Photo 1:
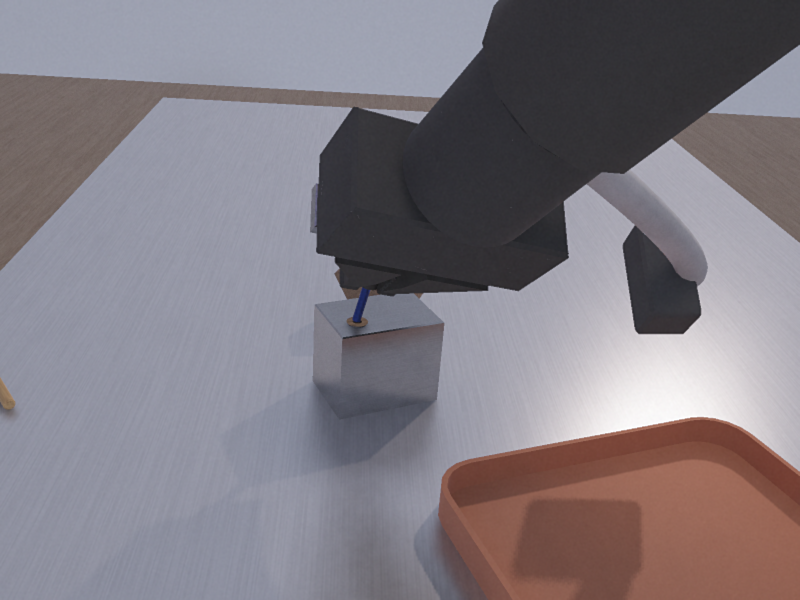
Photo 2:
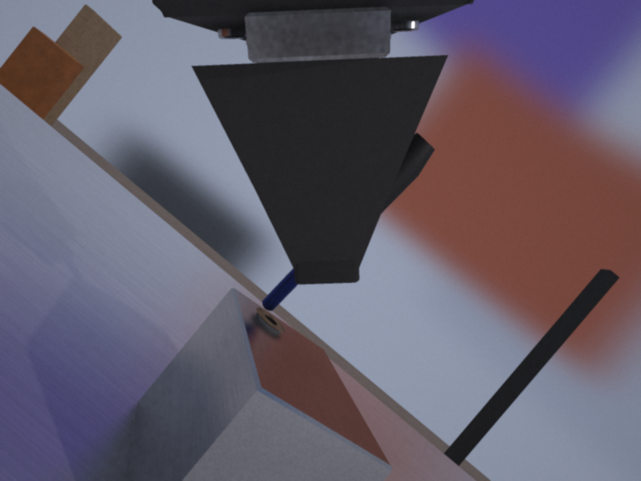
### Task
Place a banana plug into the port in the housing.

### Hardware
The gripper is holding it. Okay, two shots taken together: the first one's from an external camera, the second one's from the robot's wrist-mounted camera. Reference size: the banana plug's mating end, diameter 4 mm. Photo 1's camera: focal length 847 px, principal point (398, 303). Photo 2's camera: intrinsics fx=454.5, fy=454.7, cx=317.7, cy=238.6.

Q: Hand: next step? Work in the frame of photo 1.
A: Tilt the banana plug's top 14° left and 5° toward the camera, pivoting on its lower end. Move the banana plug 0.07 cm right and 0.32 cm away from the camera. Then push it straight in.
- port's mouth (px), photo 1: (357, 321)
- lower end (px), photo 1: (355, 321)
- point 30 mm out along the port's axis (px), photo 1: (360, 261)
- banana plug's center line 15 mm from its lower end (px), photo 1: (365, 291)
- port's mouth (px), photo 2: (270, 319)
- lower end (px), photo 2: (266, 306)
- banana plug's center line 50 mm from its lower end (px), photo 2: (397, 170)
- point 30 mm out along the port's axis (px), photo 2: (341, 234)
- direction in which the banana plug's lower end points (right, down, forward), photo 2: [-0.66, 0.70, 0.27]
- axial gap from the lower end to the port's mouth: 0.18 cm
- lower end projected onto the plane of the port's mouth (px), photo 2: (262, 311)
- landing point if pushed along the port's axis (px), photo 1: (355, 324)

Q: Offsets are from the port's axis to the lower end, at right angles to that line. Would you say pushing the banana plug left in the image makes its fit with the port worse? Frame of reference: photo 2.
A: Yes
